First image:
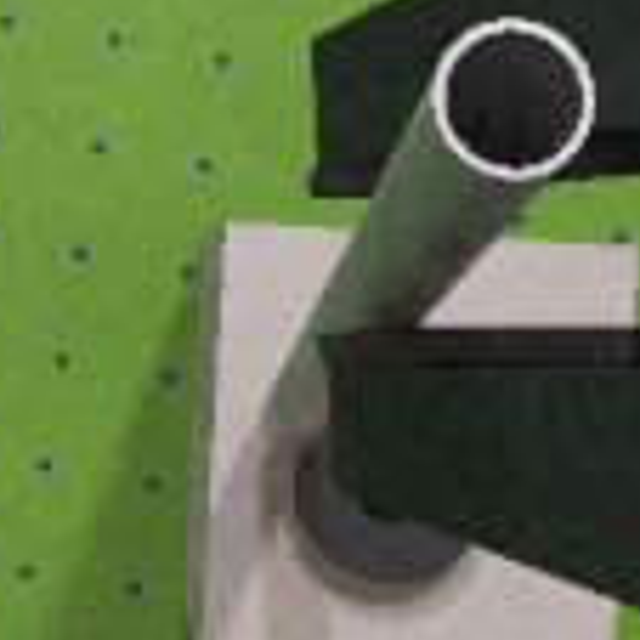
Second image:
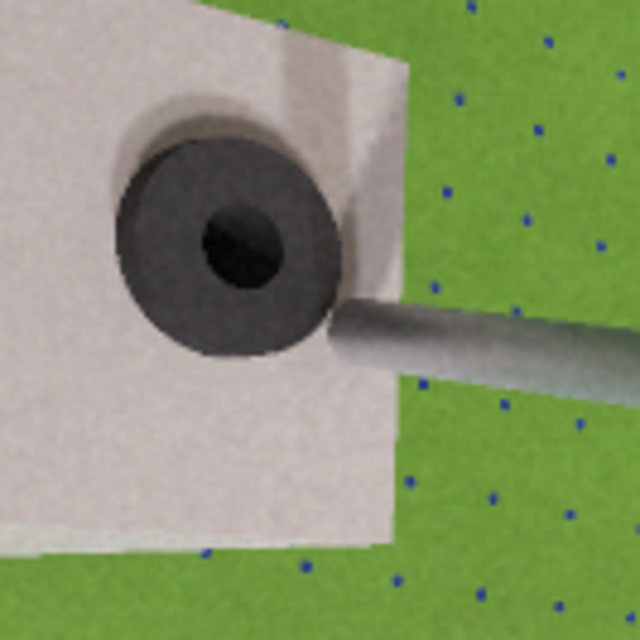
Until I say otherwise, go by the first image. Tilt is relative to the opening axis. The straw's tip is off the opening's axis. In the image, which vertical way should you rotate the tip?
Up

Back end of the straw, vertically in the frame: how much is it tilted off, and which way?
9°, up

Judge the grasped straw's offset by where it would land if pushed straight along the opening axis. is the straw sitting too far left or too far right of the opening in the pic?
too far left

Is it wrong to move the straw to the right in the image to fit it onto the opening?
No

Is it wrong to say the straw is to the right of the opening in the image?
Yes

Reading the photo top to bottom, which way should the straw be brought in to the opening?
Toward the bottom
